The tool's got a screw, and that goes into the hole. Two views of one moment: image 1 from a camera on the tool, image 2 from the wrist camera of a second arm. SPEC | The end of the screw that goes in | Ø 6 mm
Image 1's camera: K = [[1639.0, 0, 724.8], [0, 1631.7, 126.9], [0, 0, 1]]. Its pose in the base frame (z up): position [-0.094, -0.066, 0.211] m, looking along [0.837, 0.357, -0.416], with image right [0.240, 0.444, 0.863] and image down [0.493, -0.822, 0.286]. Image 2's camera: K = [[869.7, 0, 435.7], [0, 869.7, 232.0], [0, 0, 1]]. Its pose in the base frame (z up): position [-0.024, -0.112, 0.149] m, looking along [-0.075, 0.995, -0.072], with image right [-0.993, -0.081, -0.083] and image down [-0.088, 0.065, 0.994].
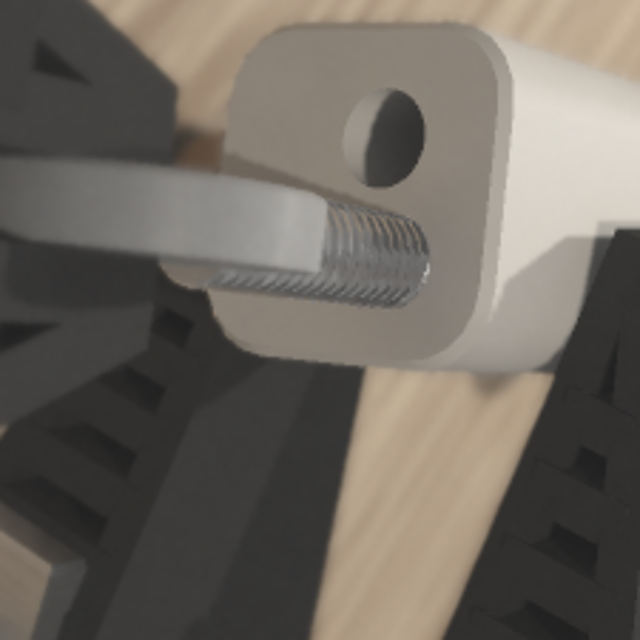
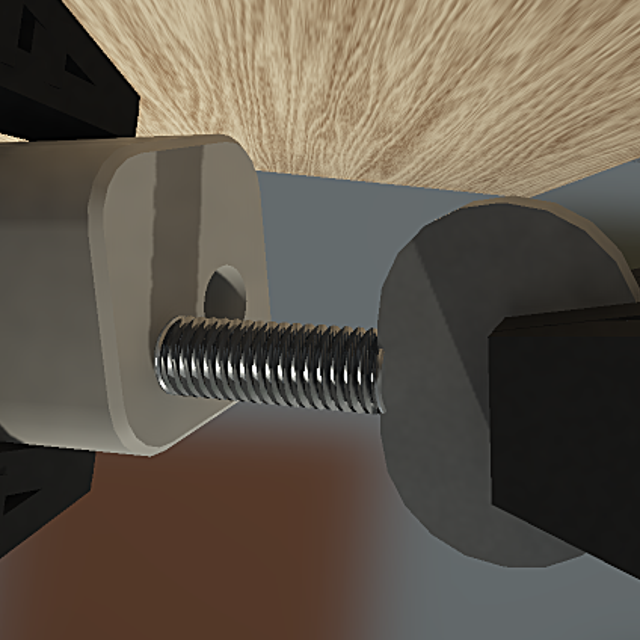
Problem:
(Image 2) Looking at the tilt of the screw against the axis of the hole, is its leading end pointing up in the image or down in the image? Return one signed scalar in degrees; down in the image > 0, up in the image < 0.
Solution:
-1
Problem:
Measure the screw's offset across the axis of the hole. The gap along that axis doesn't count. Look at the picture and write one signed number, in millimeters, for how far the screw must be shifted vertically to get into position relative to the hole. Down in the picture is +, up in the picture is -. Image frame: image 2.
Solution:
-4.1 mm
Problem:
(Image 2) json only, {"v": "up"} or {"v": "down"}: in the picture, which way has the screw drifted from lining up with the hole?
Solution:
{"v": "down"}
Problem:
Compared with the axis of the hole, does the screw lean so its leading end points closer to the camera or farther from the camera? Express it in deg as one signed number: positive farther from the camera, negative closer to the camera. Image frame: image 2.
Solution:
-2
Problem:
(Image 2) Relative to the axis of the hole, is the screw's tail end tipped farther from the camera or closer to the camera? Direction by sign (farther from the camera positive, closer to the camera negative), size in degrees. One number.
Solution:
+2
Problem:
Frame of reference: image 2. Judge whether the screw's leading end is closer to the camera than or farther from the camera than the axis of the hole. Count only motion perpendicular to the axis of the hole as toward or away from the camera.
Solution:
Closer
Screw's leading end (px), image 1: (392, 261)
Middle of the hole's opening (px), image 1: (383, 138)
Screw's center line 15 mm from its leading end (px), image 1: (224, 235)
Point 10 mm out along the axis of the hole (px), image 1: (273, 114)
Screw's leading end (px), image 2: (175, 354)
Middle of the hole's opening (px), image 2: (226, 303)
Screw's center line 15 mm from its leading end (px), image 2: (365, 370)
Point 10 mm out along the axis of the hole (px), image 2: (337, 307)
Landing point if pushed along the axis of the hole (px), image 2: (172, 354)
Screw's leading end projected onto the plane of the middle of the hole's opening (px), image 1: (395, 262)
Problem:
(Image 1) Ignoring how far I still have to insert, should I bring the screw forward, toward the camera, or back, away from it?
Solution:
I should bring it back.
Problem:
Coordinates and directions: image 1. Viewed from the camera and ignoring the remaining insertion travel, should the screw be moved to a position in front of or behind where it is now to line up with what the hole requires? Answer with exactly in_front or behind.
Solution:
behind
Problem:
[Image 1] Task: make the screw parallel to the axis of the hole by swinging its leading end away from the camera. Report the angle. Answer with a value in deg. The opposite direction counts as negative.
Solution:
-2
